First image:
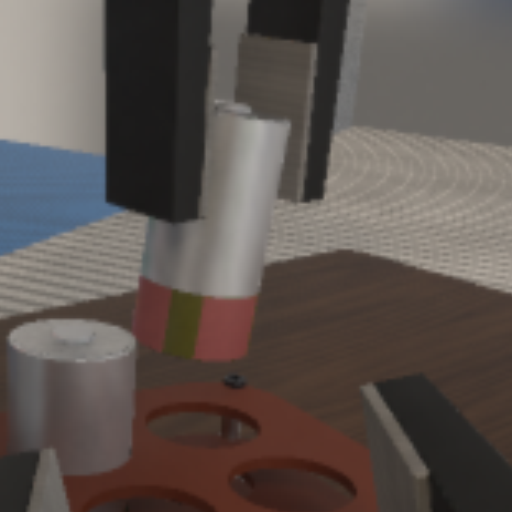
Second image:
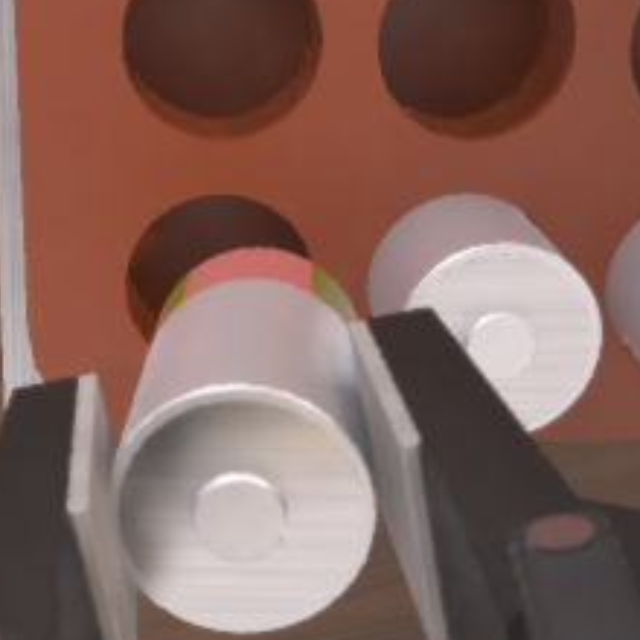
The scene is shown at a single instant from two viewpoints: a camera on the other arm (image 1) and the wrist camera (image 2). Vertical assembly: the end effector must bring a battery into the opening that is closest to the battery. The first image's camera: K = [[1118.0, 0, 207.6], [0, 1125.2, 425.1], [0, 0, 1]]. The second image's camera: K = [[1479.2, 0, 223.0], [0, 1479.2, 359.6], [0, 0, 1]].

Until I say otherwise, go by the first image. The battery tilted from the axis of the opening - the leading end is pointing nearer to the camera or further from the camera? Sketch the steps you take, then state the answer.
If it were straight, the battery would be seen about 71° from end-on
It's seen about 74° from end-on
Its tail end leans 74 - 71 = 3° further from the camera, so its leading end points nearer to the camera
Answer: nearer
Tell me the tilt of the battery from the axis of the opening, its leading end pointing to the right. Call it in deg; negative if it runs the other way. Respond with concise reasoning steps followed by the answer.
Leading end at [189, 342]
50 mm back along its center line: [228, 109]
If it were straight, that would be at [206, 107]
The difference has a component of 21.8 px to the right
At about 4.9 px/mm, that's 21.8 / 4.9 = 4.4 mm
Its tail end leans asin(4.4 / 50) = 5° that way, so its leading end points to the left
Answer: -5
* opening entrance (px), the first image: [202, 424]
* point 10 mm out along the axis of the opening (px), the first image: [205, 382]
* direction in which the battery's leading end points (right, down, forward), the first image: [-0.17, 0.92, 0.34]
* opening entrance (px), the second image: [220, 287]
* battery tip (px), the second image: [258, 345]
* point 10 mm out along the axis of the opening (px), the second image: [223, 309]
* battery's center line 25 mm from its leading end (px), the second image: [250, 418]
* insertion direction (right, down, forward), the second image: [-0.04, -0.34, 0.94]
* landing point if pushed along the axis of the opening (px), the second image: [249, 299]
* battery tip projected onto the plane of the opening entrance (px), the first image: [183, 423]
